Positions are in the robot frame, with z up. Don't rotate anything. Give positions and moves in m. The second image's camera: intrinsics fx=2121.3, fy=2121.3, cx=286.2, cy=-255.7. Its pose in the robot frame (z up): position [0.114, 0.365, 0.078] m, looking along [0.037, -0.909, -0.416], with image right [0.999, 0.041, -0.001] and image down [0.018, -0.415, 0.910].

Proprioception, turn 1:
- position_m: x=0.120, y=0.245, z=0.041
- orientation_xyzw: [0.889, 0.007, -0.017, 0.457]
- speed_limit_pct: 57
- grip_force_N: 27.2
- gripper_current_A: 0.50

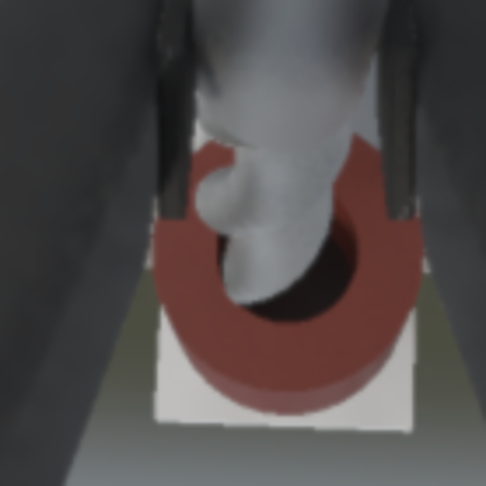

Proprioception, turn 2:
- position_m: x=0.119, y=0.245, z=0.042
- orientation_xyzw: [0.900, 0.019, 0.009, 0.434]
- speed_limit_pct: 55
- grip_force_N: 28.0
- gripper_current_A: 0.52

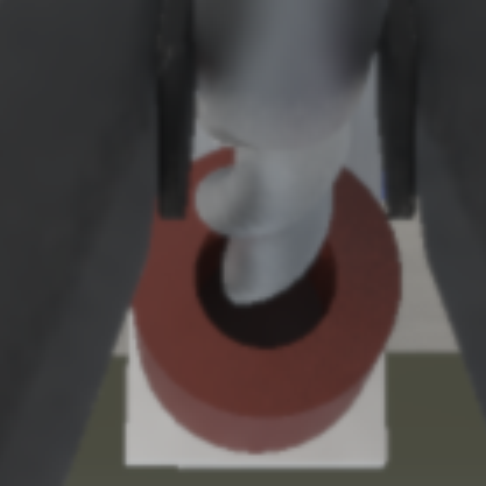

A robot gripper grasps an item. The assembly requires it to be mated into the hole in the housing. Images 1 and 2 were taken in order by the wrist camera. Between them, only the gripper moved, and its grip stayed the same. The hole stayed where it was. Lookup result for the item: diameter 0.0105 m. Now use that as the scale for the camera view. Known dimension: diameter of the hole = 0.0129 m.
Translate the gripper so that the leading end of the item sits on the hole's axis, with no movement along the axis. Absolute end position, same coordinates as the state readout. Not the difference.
x=0.120, y=0.245, z=0.042
